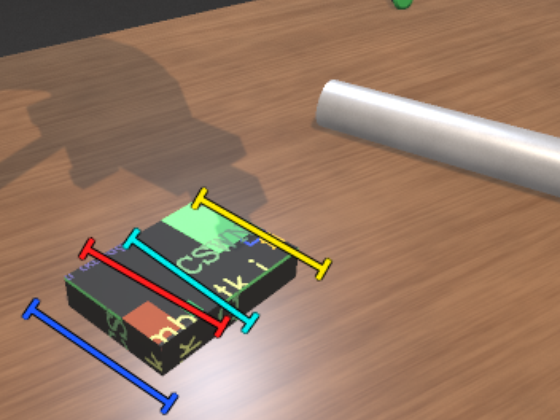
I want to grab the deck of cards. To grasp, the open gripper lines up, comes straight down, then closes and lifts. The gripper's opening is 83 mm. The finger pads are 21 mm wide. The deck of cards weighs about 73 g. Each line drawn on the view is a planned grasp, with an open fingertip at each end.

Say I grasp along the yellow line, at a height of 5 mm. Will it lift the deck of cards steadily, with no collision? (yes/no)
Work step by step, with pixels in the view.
Open fingertips: (199, 198) and (323, 269)
Way in: clear.
The fingers overlap it by 12 mm from their tips.
They meet a corner or a slope.
That's too steep for friction to hold.
Answer: no
